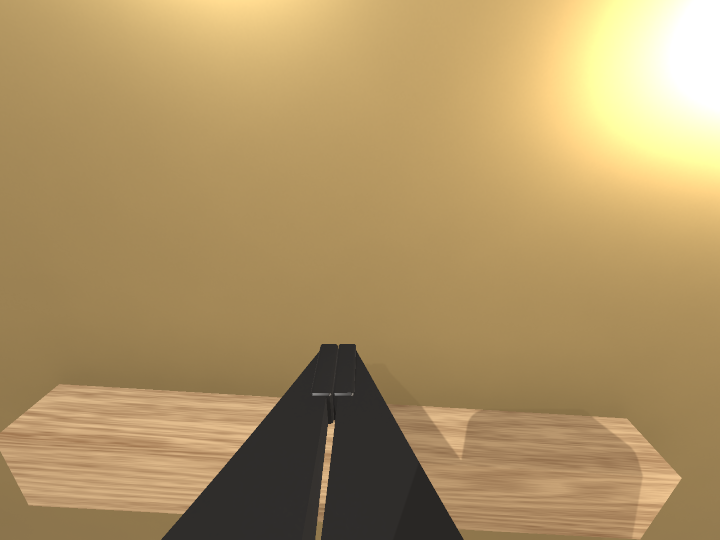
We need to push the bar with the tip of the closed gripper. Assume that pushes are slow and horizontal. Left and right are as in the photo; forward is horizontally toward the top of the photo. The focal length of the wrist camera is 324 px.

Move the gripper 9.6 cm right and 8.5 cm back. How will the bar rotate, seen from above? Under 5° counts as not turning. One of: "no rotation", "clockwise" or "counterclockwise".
clockwise

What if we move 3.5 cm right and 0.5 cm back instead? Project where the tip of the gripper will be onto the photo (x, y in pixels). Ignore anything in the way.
(439, 368)
